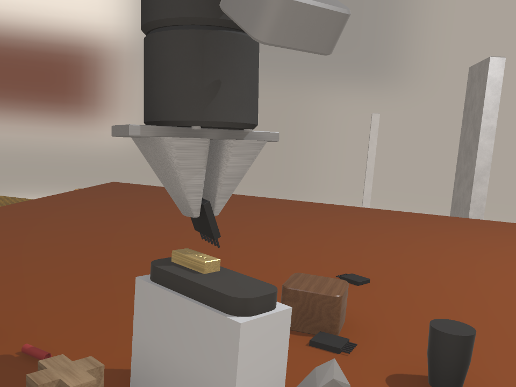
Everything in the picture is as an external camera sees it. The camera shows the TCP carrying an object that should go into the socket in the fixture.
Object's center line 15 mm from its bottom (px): x=203, y=222
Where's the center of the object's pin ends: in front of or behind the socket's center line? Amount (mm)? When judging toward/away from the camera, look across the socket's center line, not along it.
Hard to tell from this view: somewhere between 10.0 mm behind and 20.0 mm behind. I'd look again from closer, or from another side.
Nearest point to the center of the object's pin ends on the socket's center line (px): x=196, y=248
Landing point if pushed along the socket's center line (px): x=210, y=249
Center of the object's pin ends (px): x=210, y=243
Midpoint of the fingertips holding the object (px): x=200, y=216
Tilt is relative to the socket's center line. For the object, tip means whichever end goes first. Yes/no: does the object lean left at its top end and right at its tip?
yes
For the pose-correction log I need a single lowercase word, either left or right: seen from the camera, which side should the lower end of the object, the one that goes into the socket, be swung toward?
left
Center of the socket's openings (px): x=195, y=254
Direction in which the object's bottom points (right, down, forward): [0.23, 0.87, 0.44]
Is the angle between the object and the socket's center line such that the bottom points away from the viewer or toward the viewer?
Away
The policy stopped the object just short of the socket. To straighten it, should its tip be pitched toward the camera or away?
Its tip should be pitched toward the camera.
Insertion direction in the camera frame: [-0.08, 0.99, 0.13]
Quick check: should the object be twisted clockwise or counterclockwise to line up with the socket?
counterclockwise
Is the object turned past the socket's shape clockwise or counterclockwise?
clockwise
